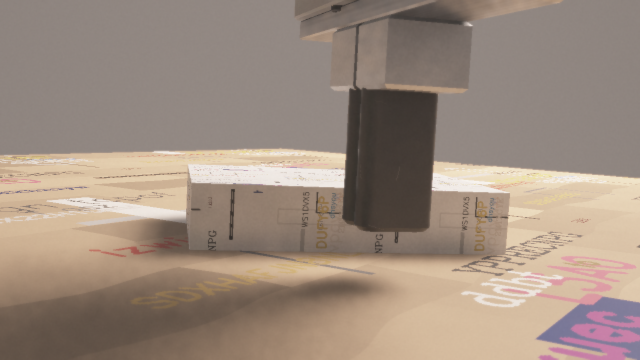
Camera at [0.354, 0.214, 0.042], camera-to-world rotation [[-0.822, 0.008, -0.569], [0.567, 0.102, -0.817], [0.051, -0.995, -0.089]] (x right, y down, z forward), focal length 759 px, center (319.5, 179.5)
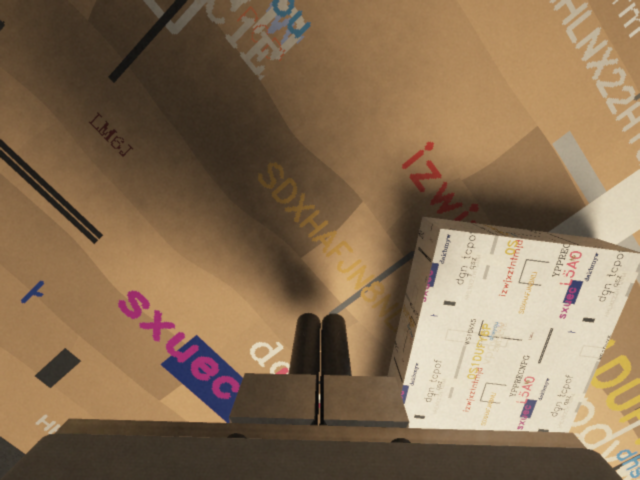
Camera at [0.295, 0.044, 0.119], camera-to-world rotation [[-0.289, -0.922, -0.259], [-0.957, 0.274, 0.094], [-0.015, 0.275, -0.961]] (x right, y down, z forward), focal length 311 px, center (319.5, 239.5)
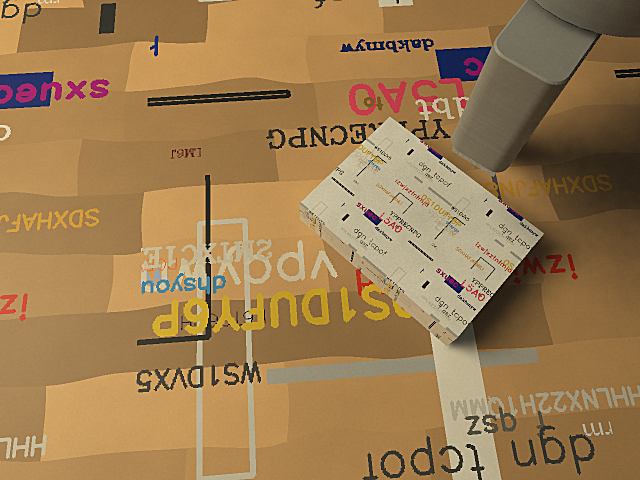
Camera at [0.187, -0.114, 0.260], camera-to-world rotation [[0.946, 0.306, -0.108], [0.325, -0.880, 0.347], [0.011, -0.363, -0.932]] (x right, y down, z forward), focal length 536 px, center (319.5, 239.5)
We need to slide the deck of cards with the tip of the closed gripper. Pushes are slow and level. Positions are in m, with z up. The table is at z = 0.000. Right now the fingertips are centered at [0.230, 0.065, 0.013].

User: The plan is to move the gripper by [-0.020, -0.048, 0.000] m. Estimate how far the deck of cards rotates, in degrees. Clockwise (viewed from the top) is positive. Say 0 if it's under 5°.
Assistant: 0

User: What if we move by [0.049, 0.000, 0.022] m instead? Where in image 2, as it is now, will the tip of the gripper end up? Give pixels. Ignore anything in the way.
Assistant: [269, 230]

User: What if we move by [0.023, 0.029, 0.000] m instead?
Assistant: [229, 301]
